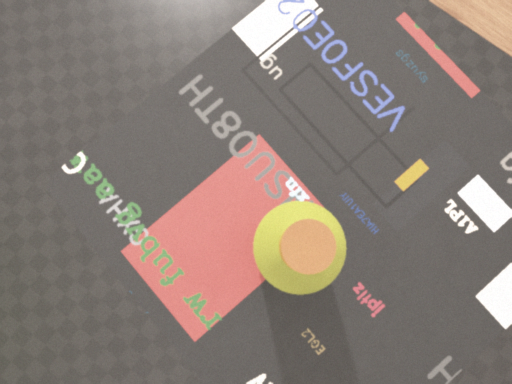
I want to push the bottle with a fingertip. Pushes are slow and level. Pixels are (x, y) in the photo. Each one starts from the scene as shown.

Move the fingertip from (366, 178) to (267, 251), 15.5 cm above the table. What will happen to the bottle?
It starts to tip over.

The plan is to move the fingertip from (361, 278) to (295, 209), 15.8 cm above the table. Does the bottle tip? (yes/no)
yes
